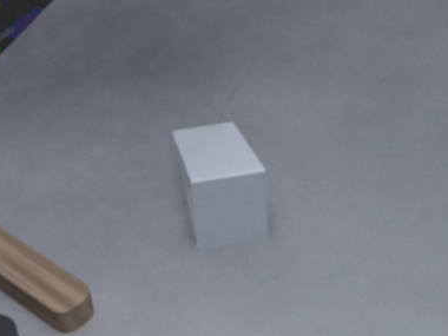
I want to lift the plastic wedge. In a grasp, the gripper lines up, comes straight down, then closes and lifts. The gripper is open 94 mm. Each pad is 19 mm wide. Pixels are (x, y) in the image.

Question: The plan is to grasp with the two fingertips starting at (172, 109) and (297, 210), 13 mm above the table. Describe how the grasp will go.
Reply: It slips out of the fingers as they lift.
